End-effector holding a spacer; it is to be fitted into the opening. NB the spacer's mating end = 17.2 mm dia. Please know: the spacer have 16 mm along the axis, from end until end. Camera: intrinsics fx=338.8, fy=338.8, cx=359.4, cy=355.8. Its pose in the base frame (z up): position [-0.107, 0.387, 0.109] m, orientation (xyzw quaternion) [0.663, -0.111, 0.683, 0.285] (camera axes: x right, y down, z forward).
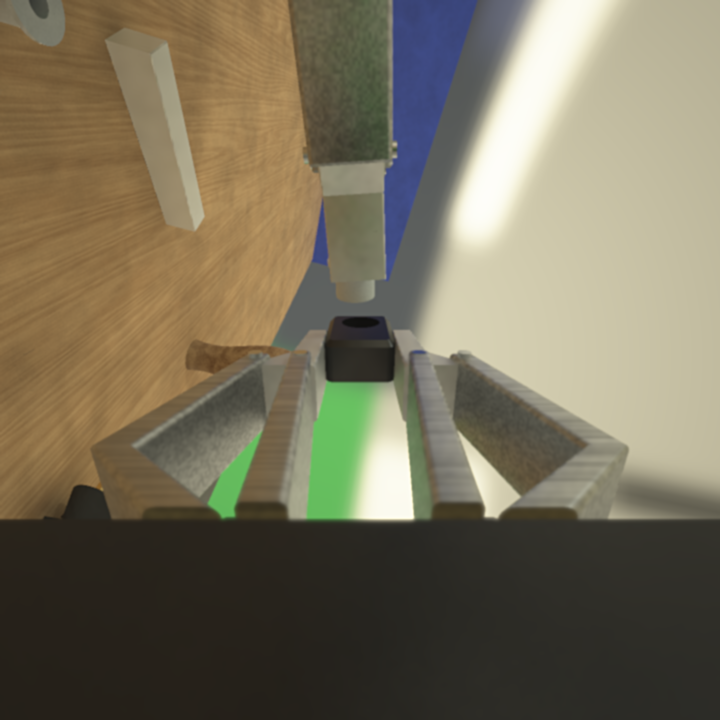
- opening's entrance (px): [360, 322]
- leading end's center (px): [355, 295]
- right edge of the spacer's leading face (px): [374, 295]
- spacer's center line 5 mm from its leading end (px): [355, 284]
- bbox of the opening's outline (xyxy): [341, 316, 379, 328]
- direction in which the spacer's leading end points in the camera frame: [0.01, 0.85, 0.53]

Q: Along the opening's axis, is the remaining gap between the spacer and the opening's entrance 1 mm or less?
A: no
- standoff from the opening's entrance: 12.5 mm
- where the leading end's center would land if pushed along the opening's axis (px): [355, 322]
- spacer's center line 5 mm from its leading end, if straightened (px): [355, 284]

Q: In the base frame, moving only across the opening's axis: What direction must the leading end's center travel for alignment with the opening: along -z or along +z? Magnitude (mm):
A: 2.4 mm +z

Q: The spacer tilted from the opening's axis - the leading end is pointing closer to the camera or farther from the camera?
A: farther

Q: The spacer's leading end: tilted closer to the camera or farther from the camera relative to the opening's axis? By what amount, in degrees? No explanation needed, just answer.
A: 9.0° farther

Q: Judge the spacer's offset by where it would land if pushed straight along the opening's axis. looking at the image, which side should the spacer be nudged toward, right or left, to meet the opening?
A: right

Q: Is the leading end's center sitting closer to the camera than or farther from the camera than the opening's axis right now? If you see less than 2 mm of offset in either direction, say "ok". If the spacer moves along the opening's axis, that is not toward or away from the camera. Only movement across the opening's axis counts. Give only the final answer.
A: ok

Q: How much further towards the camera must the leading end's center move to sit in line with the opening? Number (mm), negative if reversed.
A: 0.1

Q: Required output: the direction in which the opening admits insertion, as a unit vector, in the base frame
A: [-0.17, -0.95, 0.25]
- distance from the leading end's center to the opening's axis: 2.5 mm
